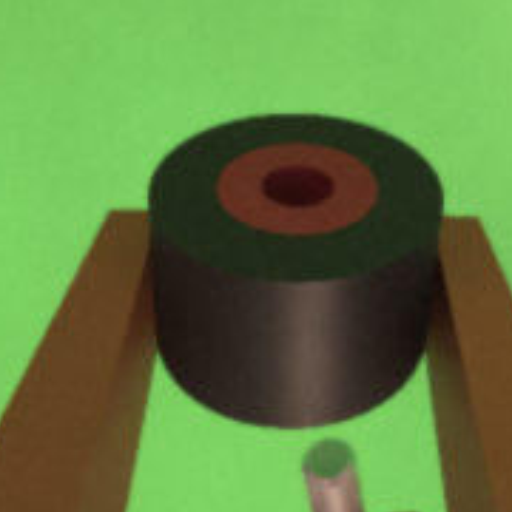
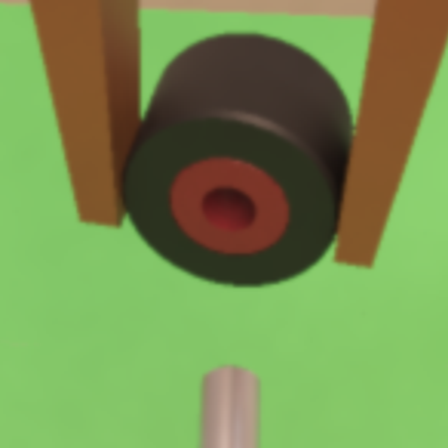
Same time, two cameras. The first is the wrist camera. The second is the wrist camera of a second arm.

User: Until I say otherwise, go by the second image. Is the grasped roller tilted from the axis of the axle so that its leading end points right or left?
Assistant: Left
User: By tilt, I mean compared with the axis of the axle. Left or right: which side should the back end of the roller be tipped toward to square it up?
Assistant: Left
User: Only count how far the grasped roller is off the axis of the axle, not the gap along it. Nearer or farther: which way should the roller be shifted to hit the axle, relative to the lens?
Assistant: Farther
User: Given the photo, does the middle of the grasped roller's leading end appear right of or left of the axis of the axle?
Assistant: Left
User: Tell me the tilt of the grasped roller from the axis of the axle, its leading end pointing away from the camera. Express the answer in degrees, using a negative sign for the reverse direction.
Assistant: -6
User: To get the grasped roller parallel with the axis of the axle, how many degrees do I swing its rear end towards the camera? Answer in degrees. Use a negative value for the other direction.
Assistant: 6
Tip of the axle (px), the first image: [328, 458]
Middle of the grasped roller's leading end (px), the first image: [293, 326]
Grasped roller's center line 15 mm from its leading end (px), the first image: [296, 233]
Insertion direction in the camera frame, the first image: [0.09, 0.82, 0.56]
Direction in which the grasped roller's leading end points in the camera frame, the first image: [-0.06, 0.88, 0.46]
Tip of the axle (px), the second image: [230, 378]
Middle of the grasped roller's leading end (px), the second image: [228, 209]
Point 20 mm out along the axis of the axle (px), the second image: [233, 266]
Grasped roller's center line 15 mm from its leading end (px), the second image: [245, 150]
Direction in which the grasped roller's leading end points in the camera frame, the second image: [-0.15, 0.74, -0.65]
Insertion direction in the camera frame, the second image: [0.00, 0.82, -0.57]
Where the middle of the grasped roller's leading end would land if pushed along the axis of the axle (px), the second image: [223, 374]
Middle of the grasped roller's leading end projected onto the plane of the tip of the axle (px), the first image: [321, 464]
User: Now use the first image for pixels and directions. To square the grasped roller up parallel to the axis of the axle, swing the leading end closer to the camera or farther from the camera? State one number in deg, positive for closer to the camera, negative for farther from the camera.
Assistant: -5
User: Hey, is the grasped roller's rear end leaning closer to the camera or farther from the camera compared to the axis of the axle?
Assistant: Farther
